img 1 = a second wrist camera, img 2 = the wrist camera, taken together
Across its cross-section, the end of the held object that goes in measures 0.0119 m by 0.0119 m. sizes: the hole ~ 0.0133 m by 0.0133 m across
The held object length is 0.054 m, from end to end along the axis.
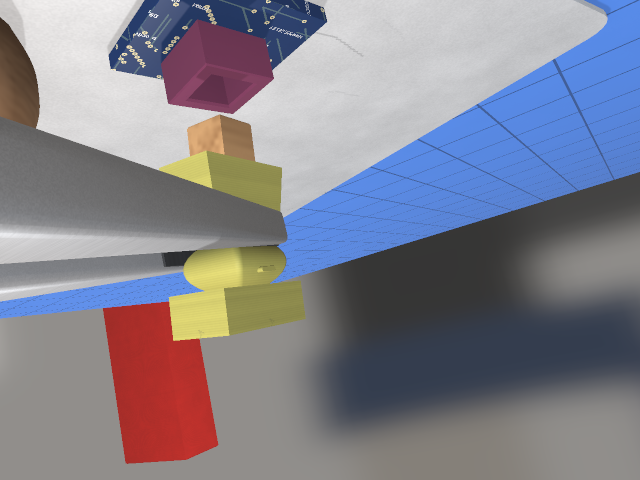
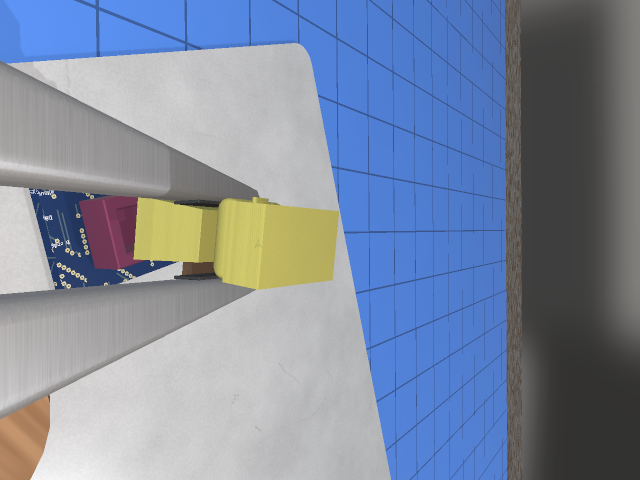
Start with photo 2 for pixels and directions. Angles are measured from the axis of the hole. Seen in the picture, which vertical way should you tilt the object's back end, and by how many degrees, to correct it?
Up, 6°
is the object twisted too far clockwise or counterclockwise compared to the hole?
clockwise
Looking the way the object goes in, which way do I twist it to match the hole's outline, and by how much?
Counterclockwise, 15°
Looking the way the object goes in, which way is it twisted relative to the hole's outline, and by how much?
Clockwise, 15°
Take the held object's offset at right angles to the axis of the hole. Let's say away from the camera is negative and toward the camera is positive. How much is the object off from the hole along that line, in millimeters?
+4.1 mm
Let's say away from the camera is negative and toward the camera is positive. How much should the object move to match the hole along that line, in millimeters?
-4.1 mm
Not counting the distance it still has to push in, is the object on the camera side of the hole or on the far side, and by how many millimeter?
On the camera side, 4.1 mm.
